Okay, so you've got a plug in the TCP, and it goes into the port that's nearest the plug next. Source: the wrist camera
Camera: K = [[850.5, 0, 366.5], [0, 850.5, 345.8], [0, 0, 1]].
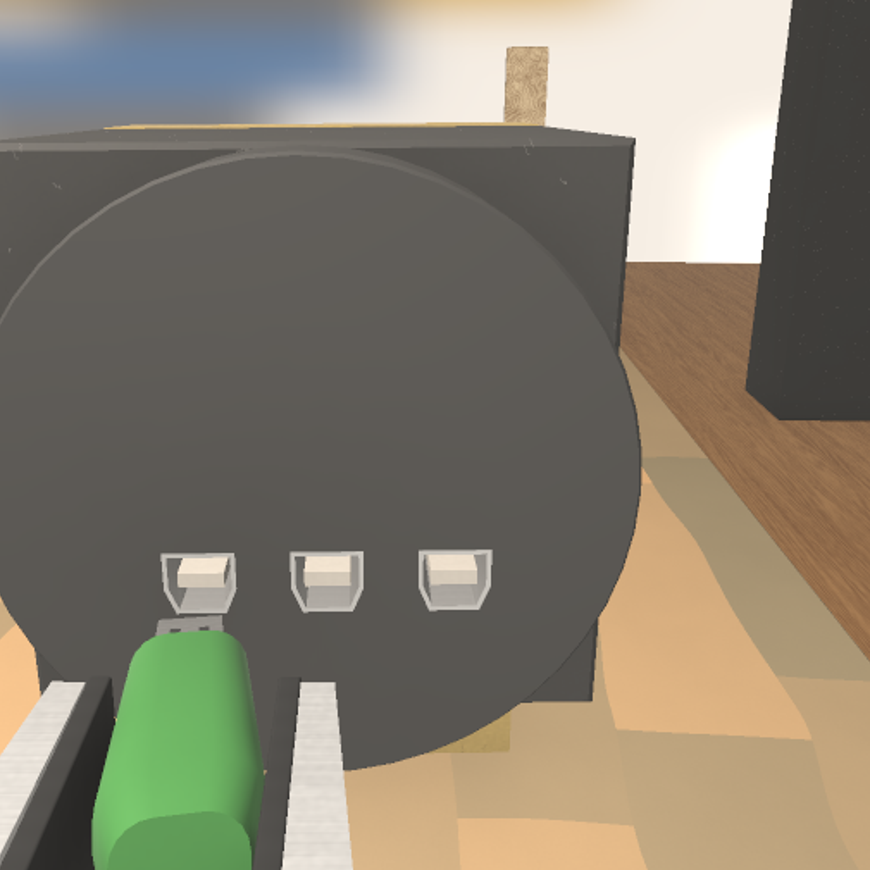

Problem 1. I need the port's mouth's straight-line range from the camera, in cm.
12.3 cm

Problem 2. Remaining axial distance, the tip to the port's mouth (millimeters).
7.9 mm

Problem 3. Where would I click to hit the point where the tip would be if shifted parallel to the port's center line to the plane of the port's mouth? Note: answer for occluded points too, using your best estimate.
[201, 610]

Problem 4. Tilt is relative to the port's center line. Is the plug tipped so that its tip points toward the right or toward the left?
Its tip points toward the left.

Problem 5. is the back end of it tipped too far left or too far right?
right

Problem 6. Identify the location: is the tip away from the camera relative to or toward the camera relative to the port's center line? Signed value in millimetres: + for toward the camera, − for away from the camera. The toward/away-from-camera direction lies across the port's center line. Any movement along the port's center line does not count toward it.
-4.0

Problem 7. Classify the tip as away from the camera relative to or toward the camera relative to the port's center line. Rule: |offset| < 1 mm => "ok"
away

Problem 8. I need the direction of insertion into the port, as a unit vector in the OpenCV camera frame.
[-0.01, -0.28, 0.96]

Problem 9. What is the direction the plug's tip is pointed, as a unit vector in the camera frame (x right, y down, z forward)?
[-0.19, 0.03, 0.98]

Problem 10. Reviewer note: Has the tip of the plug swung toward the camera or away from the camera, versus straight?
The tip has swung 20° away from the camera.

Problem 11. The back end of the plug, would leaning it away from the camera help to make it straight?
Yes

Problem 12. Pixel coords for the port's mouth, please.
[199, 583]

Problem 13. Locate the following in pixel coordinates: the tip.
[190, 645]
